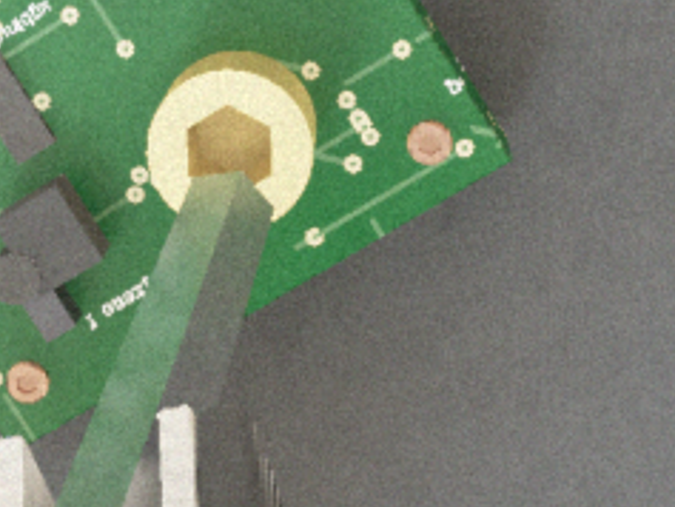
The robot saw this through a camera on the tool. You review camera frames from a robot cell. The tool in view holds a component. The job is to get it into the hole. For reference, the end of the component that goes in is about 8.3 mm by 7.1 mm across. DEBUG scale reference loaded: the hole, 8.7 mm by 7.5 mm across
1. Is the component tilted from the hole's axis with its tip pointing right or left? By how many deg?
right, 3°
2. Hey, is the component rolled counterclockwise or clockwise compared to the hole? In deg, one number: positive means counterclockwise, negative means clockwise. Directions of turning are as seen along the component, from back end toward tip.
-23
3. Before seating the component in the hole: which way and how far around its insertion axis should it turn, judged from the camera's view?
counterclockwise 23°
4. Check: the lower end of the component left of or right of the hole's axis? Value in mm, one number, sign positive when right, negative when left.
0.9
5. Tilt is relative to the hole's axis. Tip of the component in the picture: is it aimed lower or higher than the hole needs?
higher
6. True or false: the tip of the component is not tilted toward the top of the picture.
False
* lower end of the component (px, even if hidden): (226, 212)
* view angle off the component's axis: 21°
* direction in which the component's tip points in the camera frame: [0.19, -0.27, 0.94]
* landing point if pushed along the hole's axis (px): (239, 170)
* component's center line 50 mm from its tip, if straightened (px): (164, 408)
